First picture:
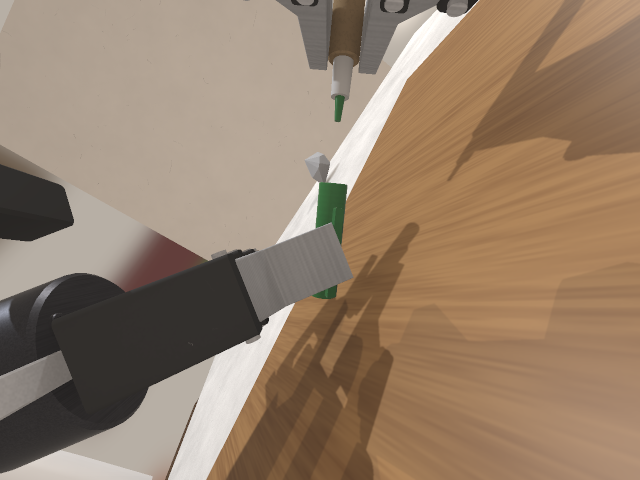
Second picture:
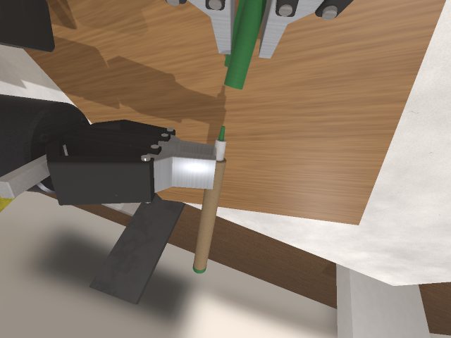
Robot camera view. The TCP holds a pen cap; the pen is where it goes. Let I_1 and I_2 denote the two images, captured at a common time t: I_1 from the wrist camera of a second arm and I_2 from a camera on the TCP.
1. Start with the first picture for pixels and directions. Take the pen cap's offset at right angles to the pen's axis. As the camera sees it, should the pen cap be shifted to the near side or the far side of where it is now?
the near side
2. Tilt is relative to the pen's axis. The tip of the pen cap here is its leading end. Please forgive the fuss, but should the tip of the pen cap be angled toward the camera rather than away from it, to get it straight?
No
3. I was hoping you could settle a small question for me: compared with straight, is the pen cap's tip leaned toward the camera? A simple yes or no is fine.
Yes
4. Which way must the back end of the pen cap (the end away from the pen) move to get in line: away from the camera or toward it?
Toward it
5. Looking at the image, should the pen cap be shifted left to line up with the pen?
Yes
